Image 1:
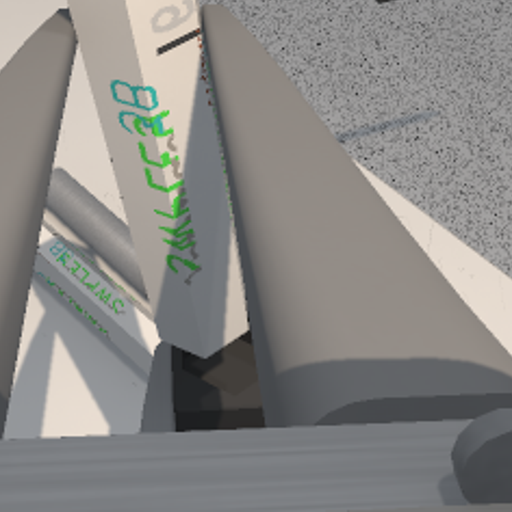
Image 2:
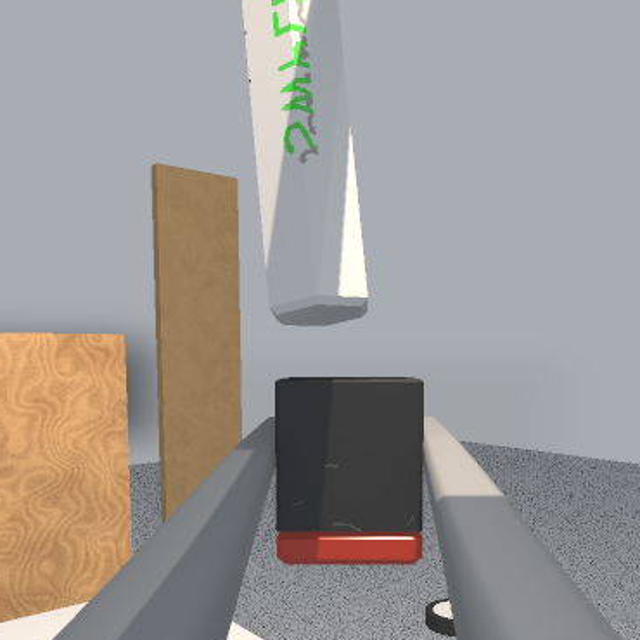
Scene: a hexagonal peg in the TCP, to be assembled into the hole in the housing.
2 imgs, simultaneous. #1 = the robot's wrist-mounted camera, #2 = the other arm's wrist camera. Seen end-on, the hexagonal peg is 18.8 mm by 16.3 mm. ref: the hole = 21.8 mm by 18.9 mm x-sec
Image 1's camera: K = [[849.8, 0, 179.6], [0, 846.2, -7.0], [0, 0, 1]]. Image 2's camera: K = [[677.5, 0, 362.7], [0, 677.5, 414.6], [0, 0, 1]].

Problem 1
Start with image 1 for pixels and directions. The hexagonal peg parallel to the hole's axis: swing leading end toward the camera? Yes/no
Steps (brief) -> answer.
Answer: Leading end at (203, 315)
50 mm back along its center line: (162, 124)
If it were straight, that would be at (197, 163)
The difference has a component of 43.0 px away from the camera
At about 5.6 px/mm, that's 43.0 / 5.6 = 7.7 mm
Its tail end leans asin(7.7 / 50) = 9° that way, so its leading end points toward the camera
Answer: no
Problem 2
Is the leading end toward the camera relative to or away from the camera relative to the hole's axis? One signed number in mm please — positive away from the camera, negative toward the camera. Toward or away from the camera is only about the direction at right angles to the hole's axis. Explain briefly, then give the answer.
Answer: Image 1: leading end at (203, 315), hole at (230, 338)
Image 2: leading end at (321, 316), hole at (350, 378)
Let g be the gap along the axis, d the offset away from image 1's camera, and s the offset to the right in image 1
s ≈ -5.0 mm
In image 1 it looks 3.8 mm out along the axis: 0.39 g + 0.92 d + 0.03 s = 3.8
In image 2 it looks 10.5 mm out along the axis: 1.0 g + 0.02 d = 10.5
Solving: g = 10.5 mm, d = -0.2 mm
Answer: -0.2
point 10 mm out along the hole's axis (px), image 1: (230, 315)
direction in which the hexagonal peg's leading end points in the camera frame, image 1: [0.14, 0.80, 0.58]
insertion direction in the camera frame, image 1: [0.04, 0.71, 0.71]
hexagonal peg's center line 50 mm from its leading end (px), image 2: (294, 38)
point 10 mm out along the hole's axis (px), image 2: (350, 319)
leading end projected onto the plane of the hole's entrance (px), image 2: (321, 378)
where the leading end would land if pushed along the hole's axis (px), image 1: (204, 338)
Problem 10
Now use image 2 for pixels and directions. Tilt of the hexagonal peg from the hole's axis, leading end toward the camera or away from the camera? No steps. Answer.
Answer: toward
